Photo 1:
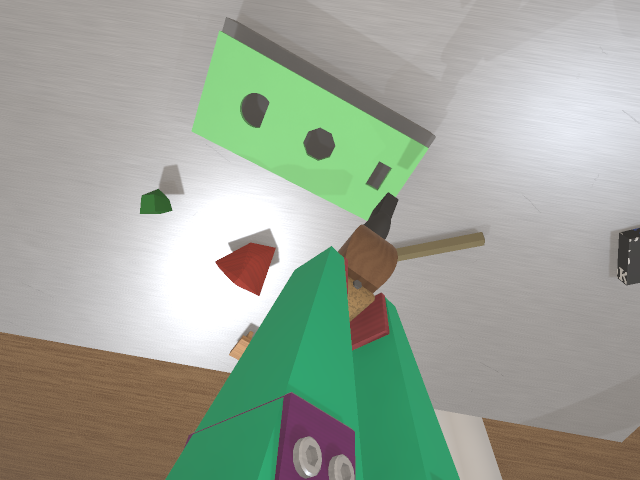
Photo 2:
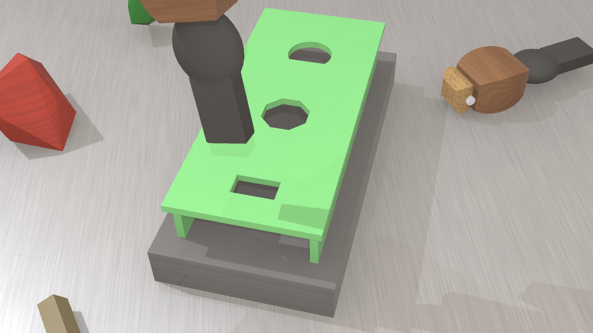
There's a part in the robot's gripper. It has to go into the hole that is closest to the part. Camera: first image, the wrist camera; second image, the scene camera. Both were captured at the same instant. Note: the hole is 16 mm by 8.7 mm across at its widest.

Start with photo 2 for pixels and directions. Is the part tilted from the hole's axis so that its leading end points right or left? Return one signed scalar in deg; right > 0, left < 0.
7
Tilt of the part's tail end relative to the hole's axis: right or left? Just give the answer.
left
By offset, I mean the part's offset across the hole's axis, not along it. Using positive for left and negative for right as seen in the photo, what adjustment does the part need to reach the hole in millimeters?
-7 mm
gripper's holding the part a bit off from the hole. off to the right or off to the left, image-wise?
to the left
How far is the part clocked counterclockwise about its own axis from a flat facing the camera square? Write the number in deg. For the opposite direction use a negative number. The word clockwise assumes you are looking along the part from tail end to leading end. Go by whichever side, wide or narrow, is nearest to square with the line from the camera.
-31
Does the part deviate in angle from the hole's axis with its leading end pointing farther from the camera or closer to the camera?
closer
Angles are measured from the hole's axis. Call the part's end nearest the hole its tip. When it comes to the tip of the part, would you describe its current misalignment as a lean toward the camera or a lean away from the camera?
Toward
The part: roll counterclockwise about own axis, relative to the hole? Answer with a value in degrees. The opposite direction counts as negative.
-4
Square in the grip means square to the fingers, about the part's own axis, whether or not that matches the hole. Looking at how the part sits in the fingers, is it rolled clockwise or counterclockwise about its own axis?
counterclockwise
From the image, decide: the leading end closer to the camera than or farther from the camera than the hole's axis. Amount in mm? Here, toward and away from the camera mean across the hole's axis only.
closer, 4 mm
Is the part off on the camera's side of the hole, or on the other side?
the camera's side
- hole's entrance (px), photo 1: (378, 176)
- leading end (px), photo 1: (385, 204)
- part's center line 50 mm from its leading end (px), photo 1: (361, 258)
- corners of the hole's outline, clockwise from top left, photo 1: (379, 161), (391, 168), (377, 190), (365, 184)
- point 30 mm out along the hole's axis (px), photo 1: (382, 194)
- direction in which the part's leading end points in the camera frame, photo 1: [0.36, -0.54, 0.76]
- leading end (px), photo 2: (230, 138)
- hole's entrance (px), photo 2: (255, 186)
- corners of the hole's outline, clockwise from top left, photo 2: (237, 174), (280, 181), (274, 199), (230, 191)
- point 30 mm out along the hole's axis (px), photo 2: (250, 122)
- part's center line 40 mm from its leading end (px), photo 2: (200, 20)
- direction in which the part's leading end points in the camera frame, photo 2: [0.17, 0.85, 0.50]
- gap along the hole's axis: 27 mm
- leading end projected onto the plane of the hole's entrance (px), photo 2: (237, 195)
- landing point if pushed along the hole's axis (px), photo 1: (382, 187)
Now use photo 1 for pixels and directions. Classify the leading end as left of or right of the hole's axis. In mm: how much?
right, 1 mm
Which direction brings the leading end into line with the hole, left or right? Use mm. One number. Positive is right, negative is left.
-1
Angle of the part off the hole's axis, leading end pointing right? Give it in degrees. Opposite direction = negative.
17
